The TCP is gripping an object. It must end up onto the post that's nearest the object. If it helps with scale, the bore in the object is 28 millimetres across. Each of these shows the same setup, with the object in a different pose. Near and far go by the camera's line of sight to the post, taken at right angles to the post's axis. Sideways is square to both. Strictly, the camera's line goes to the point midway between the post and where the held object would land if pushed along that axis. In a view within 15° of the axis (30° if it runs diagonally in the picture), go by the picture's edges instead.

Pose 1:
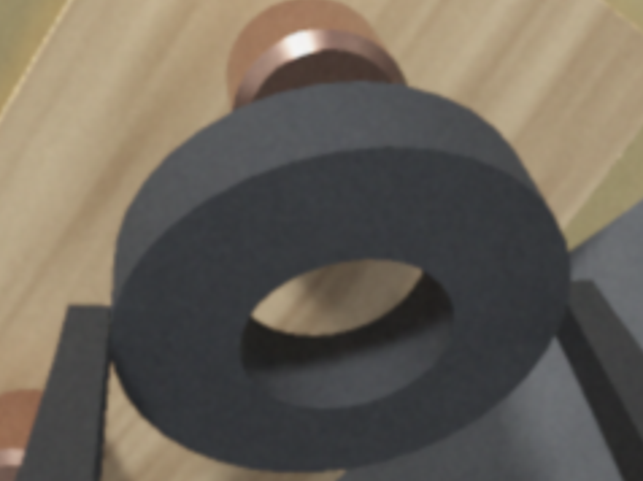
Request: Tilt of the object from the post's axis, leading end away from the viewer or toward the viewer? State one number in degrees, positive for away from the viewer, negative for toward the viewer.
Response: -9

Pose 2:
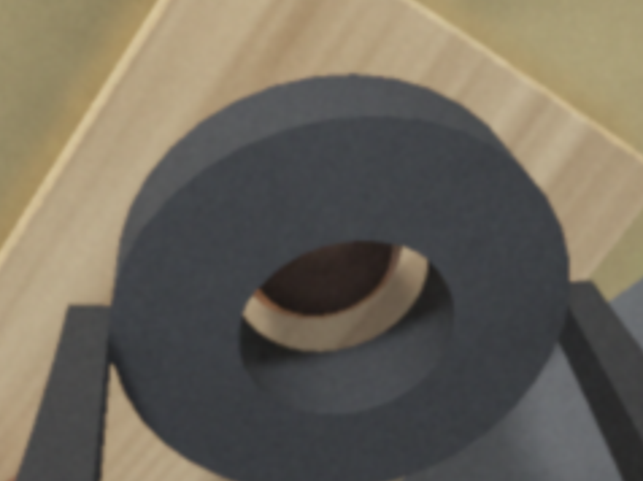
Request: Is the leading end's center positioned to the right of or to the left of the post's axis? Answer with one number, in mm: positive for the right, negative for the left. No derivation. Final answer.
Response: 0.7
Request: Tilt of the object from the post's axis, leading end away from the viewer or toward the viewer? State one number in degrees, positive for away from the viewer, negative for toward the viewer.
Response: 0
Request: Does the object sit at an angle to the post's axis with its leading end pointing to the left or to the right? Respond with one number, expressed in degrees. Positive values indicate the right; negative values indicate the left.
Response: 0

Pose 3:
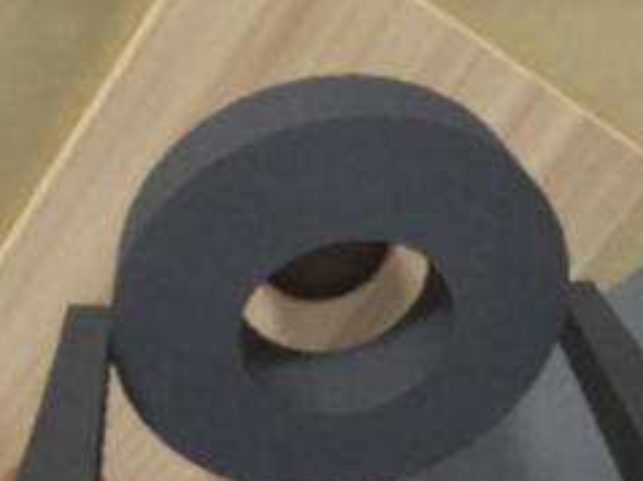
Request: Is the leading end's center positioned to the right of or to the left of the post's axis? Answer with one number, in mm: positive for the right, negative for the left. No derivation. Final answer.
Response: 0.0
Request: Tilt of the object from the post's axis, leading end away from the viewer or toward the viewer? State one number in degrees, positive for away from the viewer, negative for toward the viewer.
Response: 0
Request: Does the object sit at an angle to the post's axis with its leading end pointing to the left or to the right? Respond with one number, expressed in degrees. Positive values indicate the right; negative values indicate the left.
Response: 0

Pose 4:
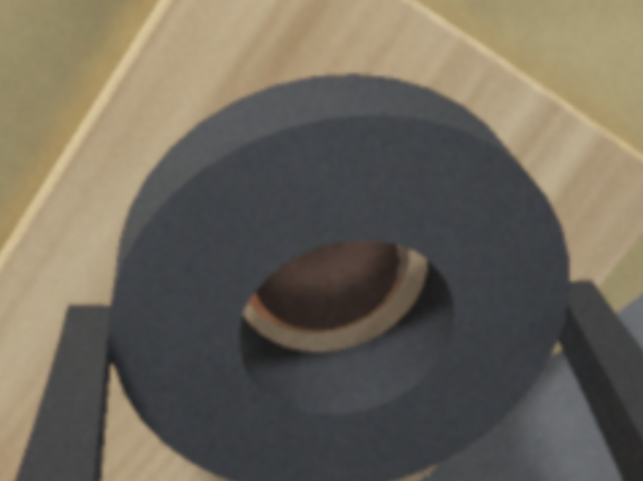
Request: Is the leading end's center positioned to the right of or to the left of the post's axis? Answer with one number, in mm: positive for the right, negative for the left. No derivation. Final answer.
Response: 0.5
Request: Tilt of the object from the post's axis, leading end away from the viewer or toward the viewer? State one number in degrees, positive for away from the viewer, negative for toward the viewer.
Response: 0
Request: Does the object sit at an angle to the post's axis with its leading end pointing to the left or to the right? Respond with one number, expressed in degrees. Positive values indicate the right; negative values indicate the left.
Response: 0

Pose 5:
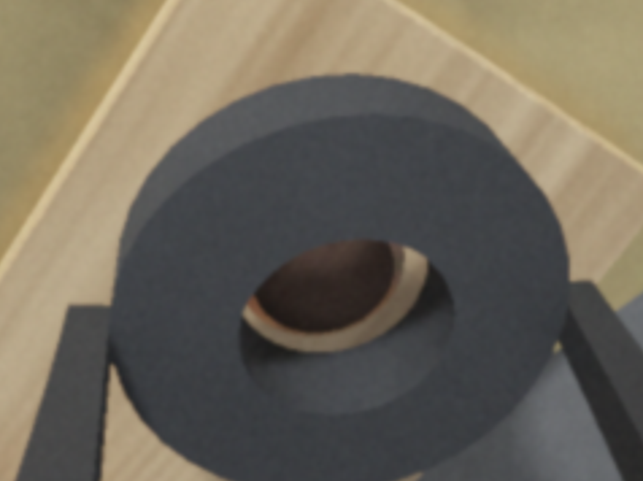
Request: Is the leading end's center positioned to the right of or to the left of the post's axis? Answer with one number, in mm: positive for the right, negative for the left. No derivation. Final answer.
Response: 1.1
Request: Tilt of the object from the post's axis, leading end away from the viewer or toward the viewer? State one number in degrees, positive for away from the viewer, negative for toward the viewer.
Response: 0
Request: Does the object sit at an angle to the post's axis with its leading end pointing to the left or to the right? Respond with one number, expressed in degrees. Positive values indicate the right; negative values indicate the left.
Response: 0

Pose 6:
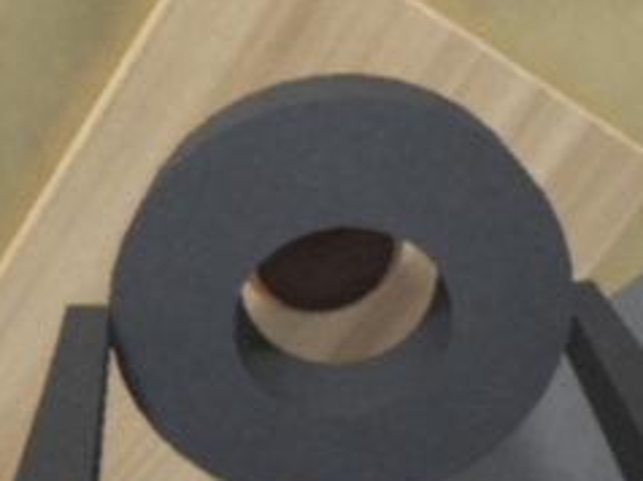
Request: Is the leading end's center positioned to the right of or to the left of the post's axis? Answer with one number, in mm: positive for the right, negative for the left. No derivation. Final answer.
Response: 0.9
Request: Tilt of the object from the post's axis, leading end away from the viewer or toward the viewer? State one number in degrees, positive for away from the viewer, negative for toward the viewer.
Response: 9
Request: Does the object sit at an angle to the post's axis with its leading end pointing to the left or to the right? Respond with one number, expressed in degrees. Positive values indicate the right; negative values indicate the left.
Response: 5

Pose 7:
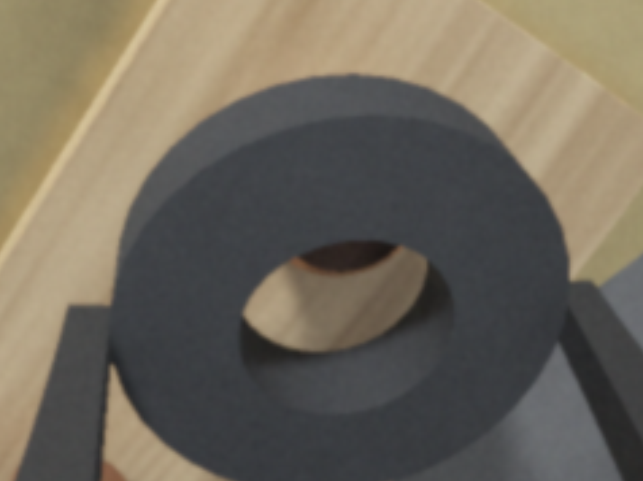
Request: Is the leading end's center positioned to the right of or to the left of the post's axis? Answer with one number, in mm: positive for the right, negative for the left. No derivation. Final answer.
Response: -5.6
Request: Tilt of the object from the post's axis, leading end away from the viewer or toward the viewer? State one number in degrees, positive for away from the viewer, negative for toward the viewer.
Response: -1
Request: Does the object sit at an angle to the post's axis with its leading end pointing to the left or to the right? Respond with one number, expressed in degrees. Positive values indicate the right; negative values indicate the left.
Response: 2

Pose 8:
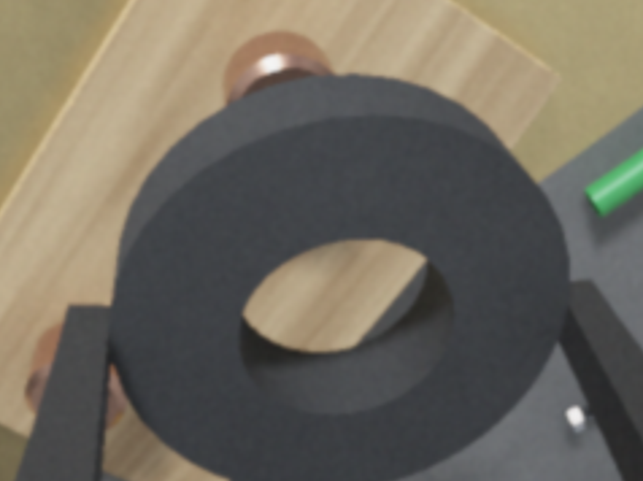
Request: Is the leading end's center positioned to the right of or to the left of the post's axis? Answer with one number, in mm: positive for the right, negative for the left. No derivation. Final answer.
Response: -0.5
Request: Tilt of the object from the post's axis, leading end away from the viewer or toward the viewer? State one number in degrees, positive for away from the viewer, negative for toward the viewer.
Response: 0
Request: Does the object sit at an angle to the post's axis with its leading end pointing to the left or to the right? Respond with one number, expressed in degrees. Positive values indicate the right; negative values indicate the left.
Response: 0
